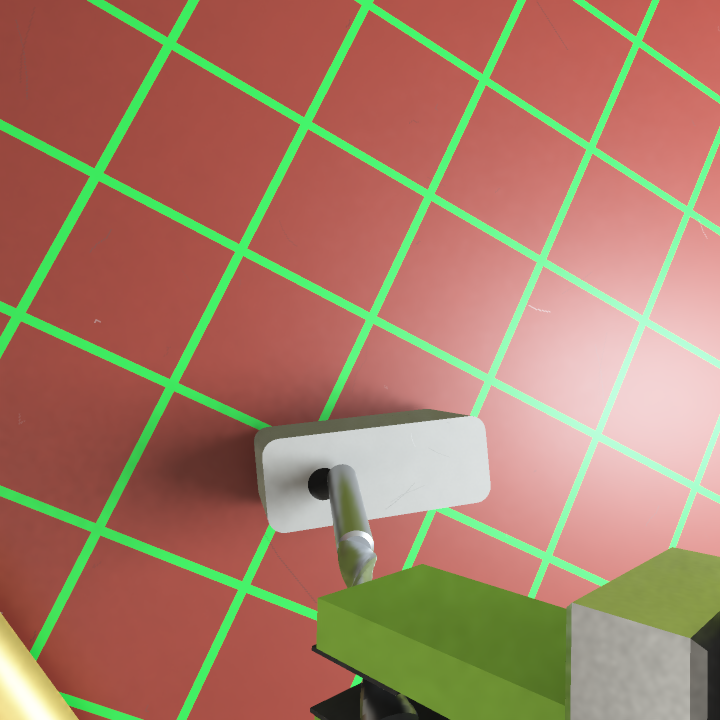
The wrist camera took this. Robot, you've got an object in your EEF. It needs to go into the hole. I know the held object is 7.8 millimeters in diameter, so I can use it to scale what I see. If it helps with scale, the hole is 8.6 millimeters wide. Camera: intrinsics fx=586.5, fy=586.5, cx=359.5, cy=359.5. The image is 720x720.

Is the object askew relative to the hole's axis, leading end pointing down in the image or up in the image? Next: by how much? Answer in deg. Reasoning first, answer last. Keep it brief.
Leading end at (341, 476)
50 mm back along its center line: (364, 592)
If it were straight, that would be at (398, 523)
The difference has a component of 69.2 px down in the image
At about 5.56 px/mm, that's 69.2 / 5.56 = 12.4 mm
Its back end leans asin(12.4 / 50) = 14° that way, so its leading end points up in the image
=> 14 degrees up
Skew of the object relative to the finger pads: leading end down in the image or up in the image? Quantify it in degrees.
15 degrees up
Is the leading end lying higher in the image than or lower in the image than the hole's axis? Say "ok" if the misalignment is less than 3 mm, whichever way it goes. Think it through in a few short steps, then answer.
Leading end at (341, 476), hole at (323, 484)
Gap along the axis ≈ 3.1 mm
Pushed straight in, it lands at (339, 474)
Its miss has a component of 8.5 px up in the image
Scale that way ≈ 3.75 px/mm
Offset = 8.5 / 3.75 = 2.3 mm
=> ok
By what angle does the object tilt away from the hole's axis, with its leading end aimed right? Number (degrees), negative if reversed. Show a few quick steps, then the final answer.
Leading end at (341, 476)
50 mm back along its center line: (364, 592)
If it were straight, that would be at (398, 523)
The difference has a component of 31.3 px left
At about 5.33 px/mm, that's 31.3 / 5.33 = 5.9 mm
Its back end leans asin(5.9 / 50) = 7° that way, so its leading end points right
=> 7
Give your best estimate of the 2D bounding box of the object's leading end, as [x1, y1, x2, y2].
[329, 465, 353, 487]
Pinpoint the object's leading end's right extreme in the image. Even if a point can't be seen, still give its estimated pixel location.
(353, 476)
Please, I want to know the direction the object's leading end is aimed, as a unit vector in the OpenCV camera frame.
[-0.11, -0.23, 0.97]
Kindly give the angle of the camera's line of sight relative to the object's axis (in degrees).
25
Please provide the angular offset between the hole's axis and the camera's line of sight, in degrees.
15
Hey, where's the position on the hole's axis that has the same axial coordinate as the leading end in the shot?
(325, 486)
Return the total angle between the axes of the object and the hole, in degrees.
16
